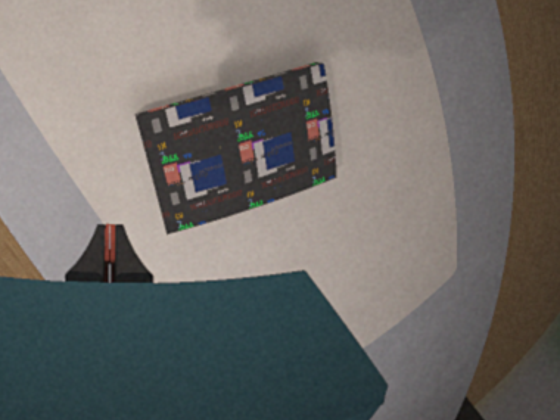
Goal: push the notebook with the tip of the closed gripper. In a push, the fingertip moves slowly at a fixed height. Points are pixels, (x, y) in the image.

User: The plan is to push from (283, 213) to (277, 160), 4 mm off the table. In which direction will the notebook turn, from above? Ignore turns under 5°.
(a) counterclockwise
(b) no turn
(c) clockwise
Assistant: a
